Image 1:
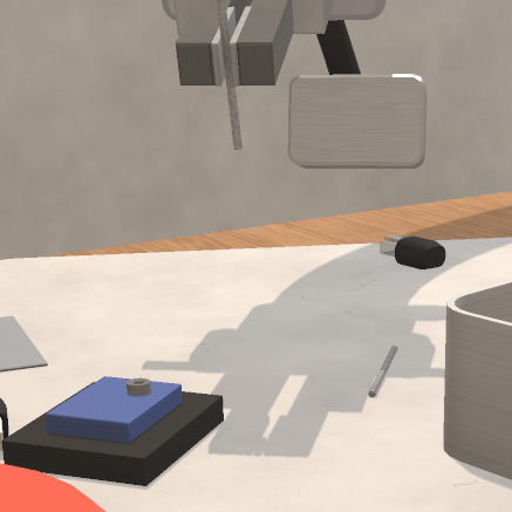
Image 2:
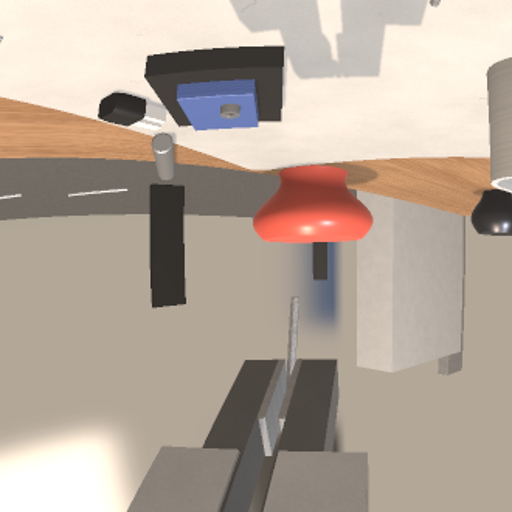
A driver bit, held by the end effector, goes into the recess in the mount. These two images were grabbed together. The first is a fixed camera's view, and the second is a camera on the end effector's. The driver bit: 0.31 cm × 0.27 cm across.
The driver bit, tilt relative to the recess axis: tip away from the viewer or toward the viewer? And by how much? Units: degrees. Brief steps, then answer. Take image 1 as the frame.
If it were straight, the driver bit would be seen about 81° from end-on
It's seen about 83° from end-on
Its rear end leans 83 - 81 = 2° away from the viewer, so its tip points toward the viewer
Answer: toward, 2°

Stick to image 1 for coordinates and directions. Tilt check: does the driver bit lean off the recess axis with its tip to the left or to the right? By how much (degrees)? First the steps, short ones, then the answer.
Tip at (238,149)
30 mm back along its center line: (227,58)
If it were straight, that would be at (235,58)
The difference has a component of 7.4 px to the left
At about 3.0 px/mm, that's 7.4 / 3.0 = 2.5 mm
Its rear end leans asin(2.5 / 30) = 5° that way, so its tip points to the right
Answer: right, 5°

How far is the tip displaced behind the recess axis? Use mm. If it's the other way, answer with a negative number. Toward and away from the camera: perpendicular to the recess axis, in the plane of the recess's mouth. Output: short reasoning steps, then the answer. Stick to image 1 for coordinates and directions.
Image 1: tip at (238,149), recess at (138,381)
Image 2: tip at (295,297), recess at (229,115)
Let g be the gap along the axis, d the offset away from image 1's camera, and s the offset to the right in image 1
s ≈ 38.1 mm
In image 1 it looks 77.2 mm out along the axis: 0.95 g + 0.32 d - 0.01 s = 77.2
In image 2 it looks 58.2 mm out along the axis: 0.94 g - 0.3 d - 0.19 s = 58.2
Solving: g = 75.5 mm, d = 18.4 mm
Answer: 18.4

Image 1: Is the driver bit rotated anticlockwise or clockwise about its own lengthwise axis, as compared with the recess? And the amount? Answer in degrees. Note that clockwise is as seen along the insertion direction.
Can't tell exactly from this view: somewhere between 0° and 60° anticlockwise. I'd look again from closer, or from another side.

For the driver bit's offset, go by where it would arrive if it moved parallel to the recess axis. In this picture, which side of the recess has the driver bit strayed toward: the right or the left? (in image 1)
It has strayed toward the right.

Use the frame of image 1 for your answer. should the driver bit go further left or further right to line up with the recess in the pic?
further left
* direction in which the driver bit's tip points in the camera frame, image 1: [0.11, 0.94, 0.32]
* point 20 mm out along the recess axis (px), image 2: (227,160)
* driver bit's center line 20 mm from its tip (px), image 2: (291,356)
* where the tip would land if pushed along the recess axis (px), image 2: (297,81)
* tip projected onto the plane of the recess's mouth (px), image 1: (245,360)
